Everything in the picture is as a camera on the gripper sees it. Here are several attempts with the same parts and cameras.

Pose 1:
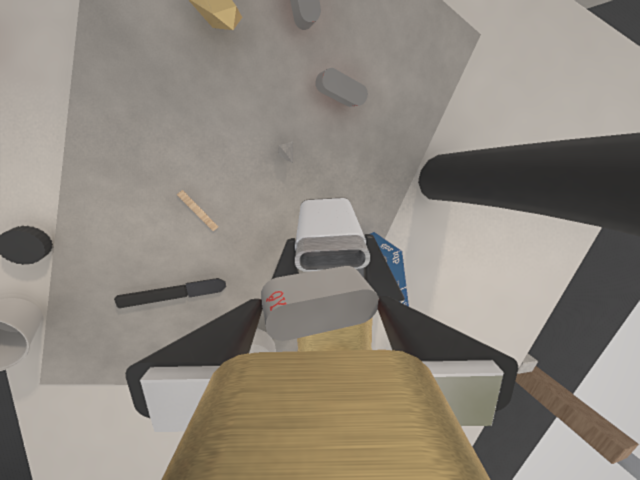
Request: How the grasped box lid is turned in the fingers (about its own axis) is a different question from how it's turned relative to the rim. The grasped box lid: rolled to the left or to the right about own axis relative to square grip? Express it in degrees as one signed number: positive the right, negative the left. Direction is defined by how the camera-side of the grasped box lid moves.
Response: -0.1
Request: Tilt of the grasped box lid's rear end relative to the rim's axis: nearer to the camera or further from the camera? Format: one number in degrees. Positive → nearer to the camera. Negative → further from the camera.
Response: 0.0
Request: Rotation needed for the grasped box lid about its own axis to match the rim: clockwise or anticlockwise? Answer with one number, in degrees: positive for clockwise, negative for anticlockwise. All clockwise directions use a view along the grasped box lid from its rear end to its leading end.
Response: -1.9

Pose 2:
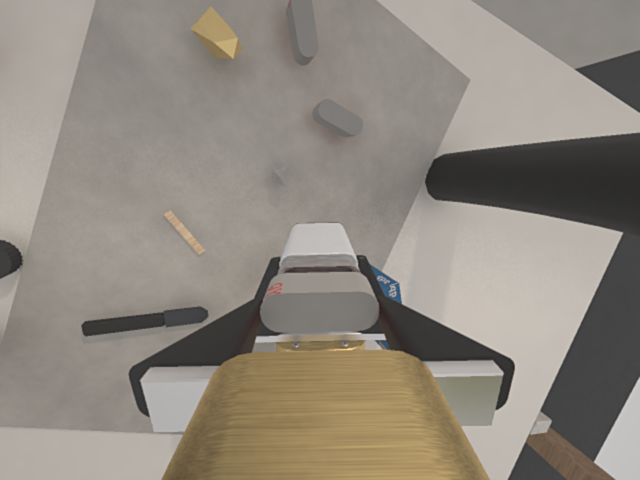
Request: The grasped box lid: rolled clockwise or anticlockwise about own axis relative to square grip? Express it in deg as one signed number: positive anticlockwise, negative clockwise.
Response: 0.0
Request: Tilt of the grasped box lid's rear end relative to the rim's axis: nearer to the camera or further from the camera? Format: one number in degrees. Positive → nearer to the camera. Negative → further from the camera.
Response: 0.0
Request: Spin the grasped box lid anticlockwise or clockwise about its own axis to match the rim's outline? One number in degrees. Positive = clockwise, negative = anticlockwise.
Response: 0.0

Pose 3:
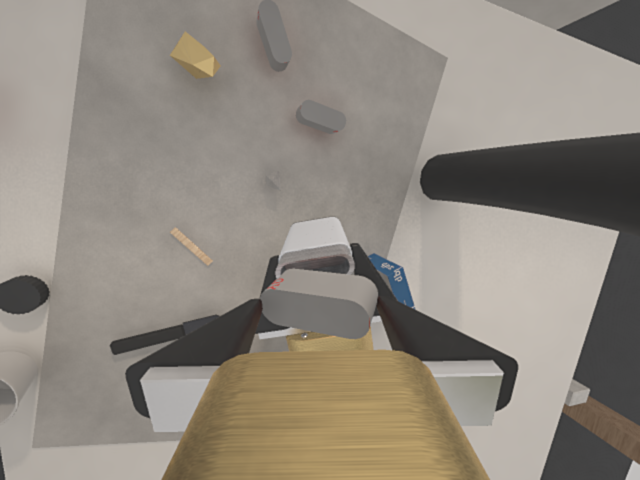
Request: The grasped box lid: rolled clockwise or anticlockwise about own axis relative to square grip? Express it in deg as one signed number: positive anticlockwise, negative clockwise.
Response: 2.5
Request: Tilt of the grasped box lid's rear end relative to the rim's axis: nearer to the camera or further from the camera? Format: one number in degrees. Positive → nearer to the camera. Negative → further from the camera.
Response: -4.0
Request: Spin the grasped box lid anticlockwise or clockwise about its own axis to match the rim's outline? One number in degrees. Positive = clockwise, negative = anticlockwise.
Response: -6.5

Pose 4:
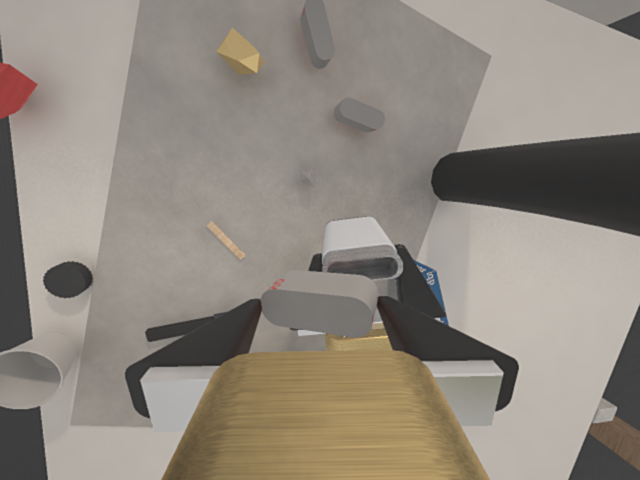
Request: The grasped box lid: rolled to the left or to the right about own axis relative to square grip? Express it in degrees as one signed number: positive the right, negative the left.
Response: -2.3
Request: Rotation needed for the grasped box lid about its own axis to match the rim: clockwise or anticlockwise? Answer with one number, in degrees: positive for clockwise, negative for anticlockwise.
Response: -4.7

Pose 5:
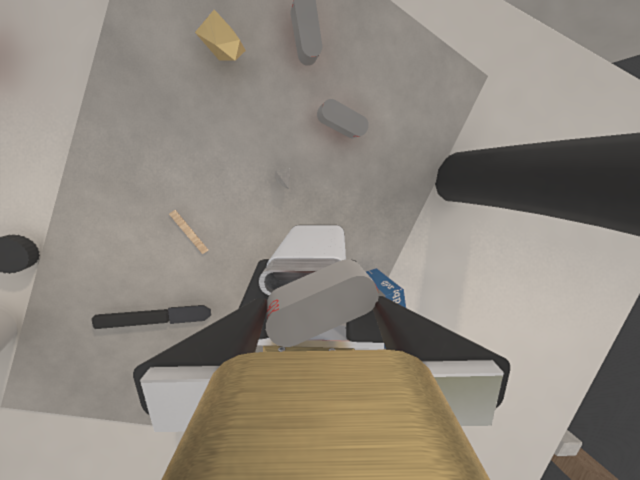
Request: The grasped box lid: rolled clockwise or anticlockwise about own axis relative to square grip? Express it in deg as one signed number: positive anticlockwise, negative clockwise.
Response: 20.9
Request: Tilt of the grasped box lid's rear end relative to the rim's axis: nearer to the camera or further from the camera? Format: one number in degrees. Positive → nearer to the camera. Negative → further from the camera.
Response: 3.8
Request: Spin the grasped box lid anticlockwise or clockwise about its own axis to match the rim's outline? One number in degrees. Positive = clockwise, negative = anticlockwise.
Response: 20.9

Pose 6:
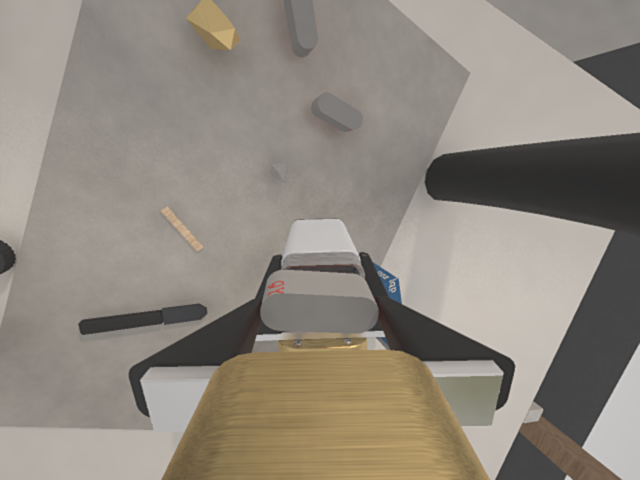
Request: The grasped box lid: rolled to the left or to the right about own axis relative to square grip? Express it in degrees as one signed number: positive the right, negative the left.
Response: 6.7
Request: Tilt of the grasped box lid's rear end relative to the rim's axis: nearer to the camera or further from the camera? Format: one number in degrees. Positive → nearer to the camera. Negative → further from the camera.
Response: -3.2
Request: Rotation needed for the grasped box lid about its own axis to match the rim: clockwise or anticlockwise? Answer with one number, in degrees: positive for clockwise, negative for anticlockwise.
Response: -6.6

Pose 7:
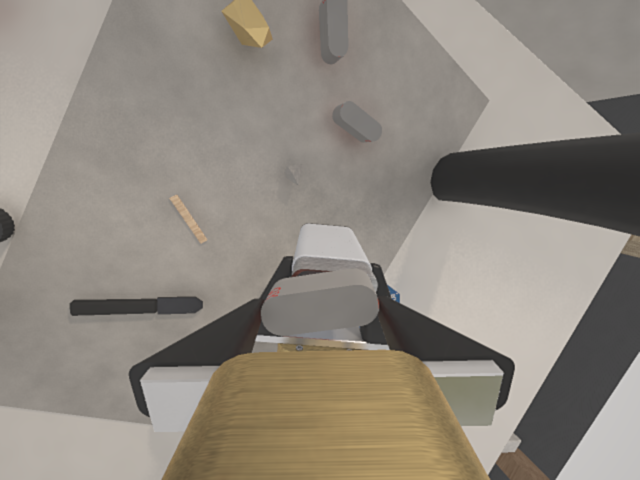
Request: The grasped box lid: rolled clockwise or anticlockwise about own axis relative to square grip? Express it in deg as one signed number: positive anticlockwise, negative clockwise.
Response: 8.6
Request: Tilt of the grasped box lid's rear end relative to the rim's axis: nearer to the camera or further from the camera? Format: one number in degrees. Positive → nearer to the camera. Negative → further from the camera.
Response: 3.8
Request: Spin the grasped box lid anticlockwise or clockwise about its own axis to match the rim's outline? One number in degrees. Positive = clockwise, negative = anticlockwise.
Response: 15.3

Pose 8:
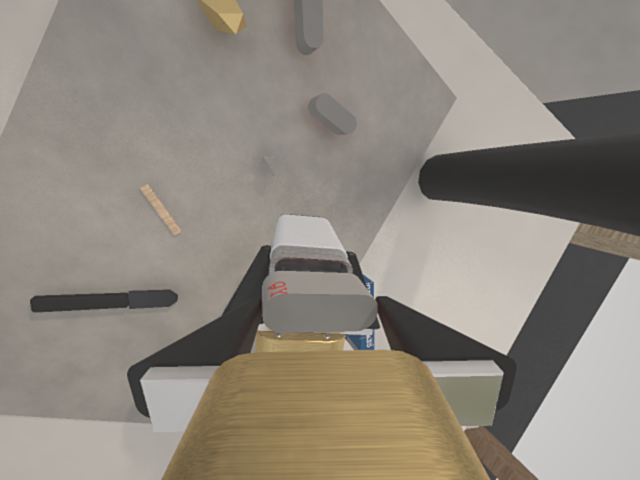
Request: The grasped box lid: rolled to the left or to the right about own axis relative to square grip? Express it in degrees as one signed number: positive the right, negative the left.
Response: 9.3
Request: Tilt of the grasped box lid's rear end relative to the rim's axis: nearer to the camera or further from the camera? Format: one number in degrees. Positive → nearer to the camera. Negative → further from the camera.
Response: -2.9
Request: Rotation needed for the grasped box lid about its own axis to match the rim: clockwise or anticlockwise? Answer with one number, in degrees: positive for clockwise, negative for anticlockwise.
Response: -1.3
